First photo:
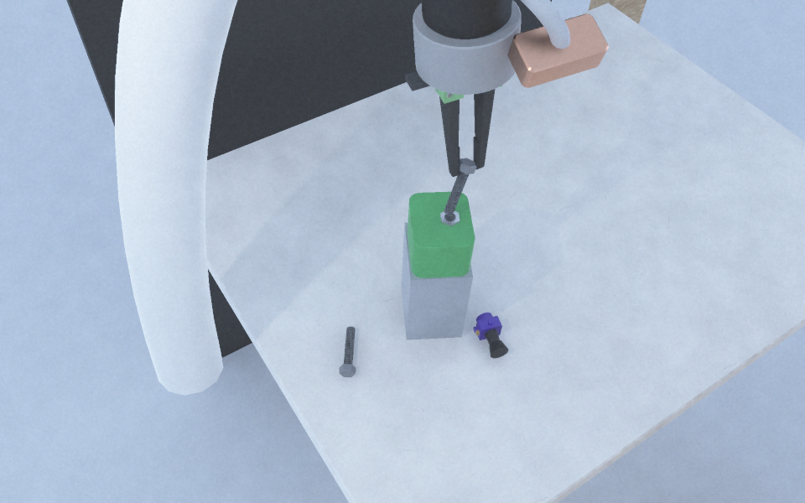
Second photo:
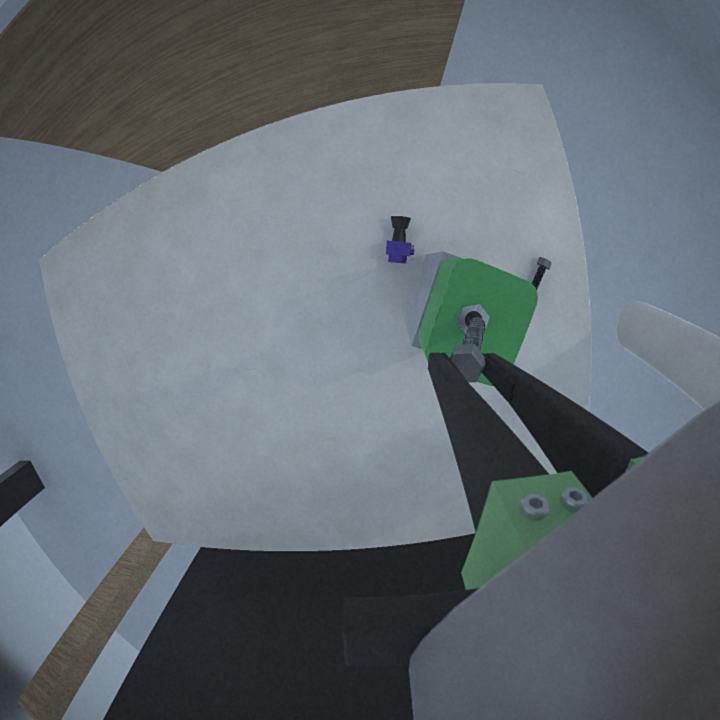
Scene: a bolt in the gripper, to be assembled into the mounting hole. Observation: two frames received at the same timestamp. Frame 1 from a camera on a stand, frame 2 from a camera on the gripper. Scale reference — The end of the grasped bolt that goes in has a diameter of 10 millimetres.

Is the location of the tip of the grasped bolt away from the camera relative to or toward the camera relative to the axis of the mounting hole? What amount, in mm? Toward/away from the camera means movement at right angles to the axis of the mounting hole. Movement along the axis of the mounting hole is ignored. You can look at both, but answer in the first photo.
1.0 mm away
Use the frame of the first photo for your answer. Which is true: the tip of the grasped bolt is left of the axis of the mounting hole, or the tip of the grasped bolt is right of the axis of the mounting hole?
Left
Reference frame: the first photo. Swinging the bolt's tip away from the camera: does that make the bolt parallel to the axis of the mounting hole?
Yes
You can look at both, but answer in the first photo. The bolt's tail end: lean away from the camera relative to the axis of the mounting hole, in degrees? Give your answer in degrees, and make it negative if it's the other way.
18.2
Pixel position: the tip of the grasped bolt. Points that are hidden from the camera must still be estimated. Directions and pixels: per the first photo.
(448, 212)
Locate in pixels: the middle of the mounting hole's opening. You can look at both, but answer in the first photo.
(450, 217)
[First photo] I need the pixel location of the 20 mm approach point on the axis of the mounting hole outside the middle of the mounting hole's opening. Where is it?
(451, 203)
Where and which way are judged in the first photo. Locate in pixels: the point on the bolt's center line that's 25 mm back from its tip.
(456, 191)
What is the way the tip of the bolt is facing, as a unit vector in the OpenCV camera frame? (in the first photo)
[-0.29, 0.78, 0.55]
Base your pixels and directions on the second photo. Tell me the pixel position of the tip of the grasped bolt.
(477, 324)
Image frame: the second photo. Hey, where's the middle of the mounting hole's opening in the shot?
(473, 320)
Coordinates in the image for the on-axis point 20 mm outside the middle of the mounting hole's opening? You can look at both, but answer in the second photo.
(482, 326)
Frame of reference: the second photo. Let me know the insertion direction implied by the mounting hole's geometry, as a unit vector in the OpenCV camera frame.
[0.09, -0.31, 0.95]
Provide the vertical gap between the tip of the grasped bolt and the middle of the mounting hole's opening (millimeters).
4.9
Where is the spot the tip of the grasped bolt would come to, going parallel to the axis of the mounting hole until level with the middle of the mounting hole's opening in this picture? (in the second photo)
(475, 323)
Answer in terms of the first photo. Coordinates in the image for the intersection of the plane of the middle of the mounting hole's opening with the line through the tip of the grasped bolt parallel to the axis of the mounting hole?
(447, 215)
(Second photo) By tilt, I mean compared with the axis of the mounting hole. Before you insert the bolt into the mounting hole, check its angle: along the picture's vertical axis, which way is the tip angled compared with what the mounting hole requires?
Up
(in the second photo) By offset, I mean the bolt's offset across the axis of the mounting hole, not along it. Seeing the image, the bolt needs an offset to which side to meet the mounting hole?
The left
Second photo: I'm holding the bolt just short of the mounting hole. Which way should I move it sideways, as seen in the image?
Left.
